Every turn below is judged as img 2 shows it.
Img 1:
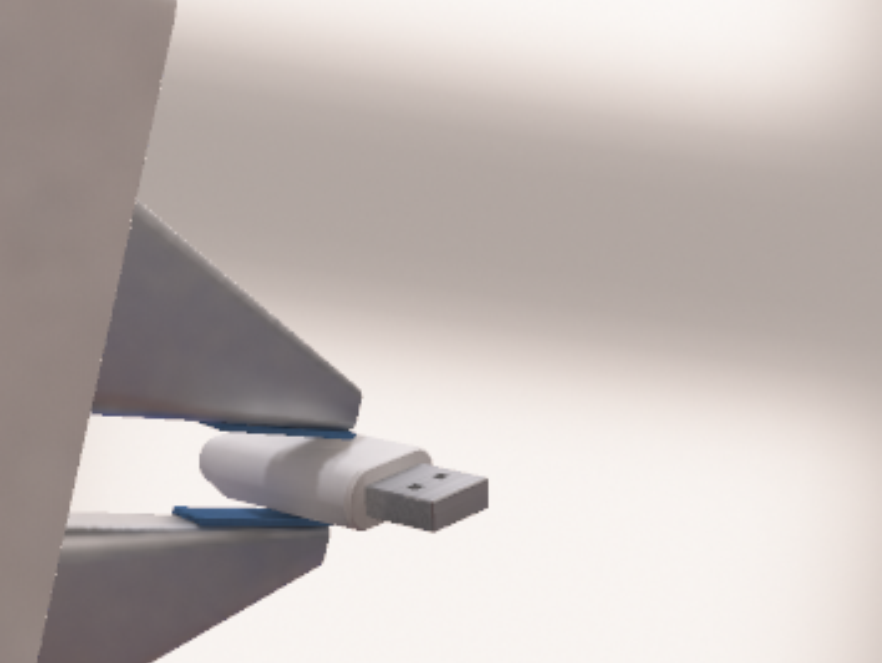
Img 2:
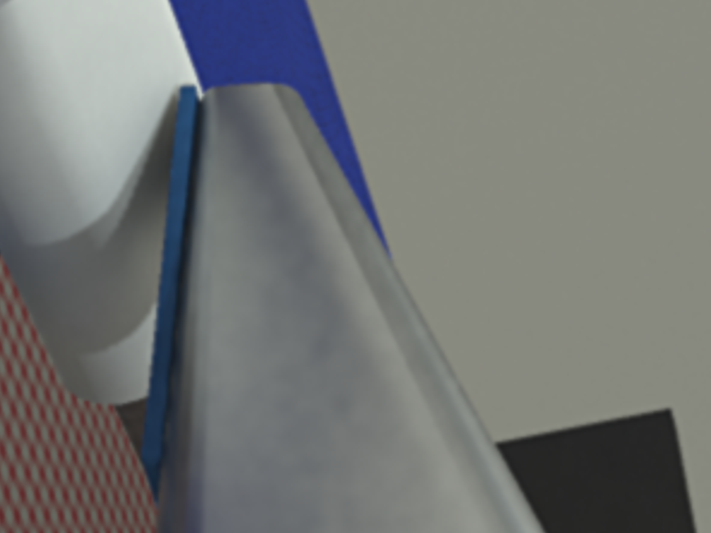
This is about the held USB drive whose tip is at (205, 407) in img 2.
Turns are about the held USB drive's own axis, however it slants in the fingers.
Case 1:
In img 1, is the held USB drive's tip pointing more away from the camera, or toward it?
toward
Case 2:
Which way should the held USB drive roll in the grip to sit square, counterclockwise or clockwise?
counterclockwise
